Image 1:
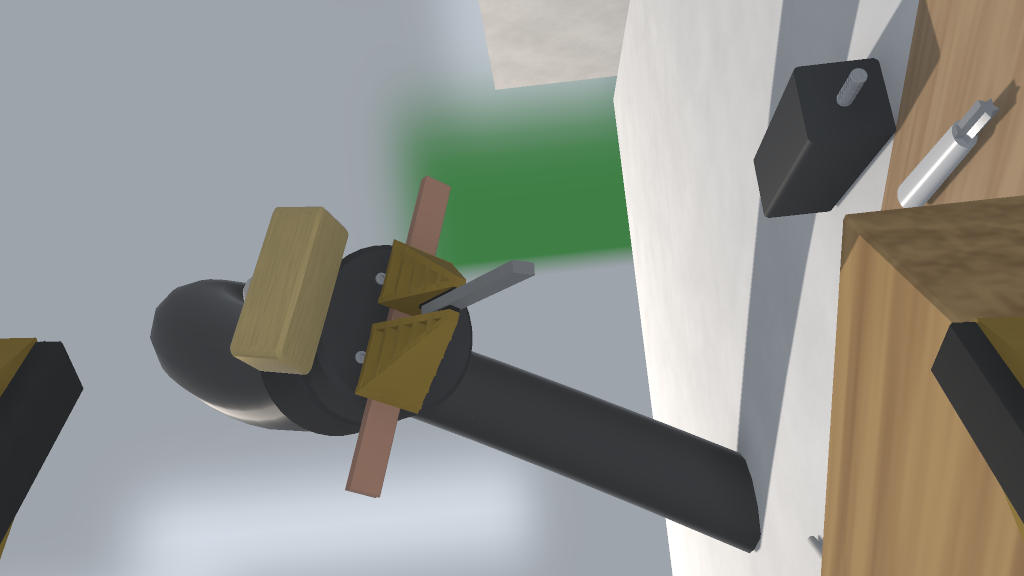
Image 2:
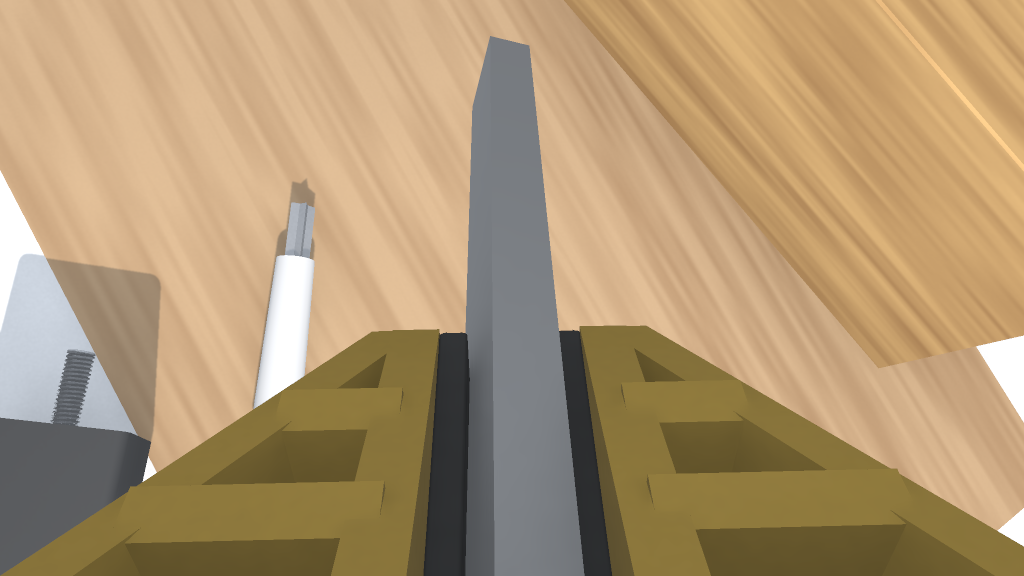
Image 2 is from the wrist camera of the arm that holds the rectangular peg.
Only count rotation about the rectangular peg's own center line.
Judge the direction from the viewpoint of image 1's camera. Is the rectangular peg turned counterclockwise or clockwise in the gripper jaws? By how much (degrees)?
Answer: 15° counterclockwise
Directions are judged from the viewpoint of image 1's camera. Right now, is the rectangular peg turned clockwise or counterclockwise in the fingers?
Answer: Counterclockwise
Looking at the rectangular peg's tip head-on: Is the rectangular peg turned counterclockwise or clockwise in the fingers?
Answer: Counterclockwise
